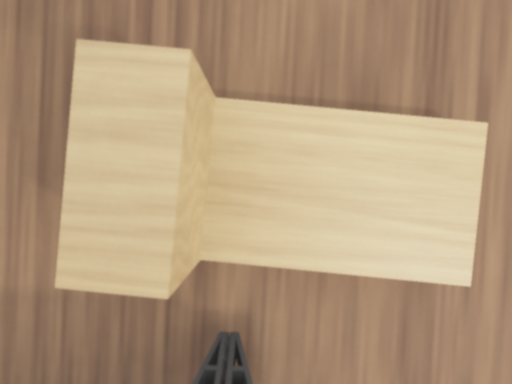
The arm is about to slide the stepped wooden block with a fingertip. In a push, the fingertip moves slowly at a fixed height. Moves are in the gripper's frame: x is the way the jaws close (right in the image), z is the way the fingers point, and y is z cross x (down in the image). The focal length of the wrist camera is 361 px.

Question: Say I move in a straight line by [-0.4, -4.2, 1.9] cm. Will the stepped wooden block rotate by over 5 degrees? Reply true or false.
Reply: true
